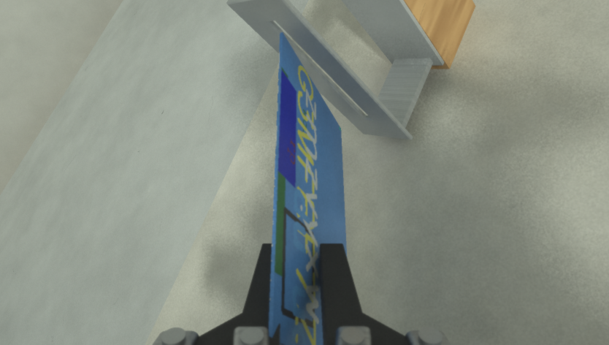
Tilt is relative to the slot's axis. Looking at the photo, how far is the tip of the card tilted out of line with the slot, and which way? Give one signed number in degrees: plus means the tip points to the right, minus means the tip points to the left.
-20.6°

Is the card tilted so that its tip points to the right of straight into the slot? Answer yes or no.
no

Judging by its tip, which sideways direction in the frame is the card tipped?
Left

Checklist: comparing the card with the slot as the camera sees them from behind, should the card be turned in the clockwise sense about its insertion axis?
No

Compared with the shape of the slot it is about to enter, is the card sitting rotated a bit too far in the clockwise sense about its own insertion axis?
Yes

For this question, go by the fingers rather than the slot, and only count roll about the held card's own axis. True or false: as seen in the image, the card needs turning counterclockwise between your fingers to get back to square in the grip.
False

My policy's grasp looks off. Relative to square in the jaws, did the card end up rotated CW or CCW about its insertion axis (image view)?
CCW

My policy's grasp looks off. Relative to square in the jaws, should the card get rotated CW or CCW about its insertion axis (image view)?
CW

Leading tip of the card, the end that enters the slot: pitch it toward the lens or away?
Toward the lens

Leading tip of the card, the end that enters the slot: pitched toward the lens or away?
Away

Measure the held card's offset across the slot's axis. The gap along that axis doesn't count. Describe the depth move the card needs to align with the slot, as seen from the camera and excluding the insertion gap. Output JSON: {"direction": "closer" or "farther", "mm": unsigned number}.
{"direction": "closer", "mm": 1.9}

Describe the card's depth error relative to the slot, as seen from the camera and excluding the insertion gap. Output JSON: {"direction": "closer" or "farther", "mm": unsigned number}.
{"direction": "farther", "mm": 1.9}

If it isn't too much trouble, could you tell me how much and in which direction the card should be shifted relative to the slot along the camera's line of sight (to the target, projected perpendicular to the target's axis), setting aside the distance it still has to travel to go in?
1.9 mm toward the camera

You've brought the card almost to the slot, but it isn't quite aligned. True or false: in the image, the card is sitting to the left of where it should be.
True
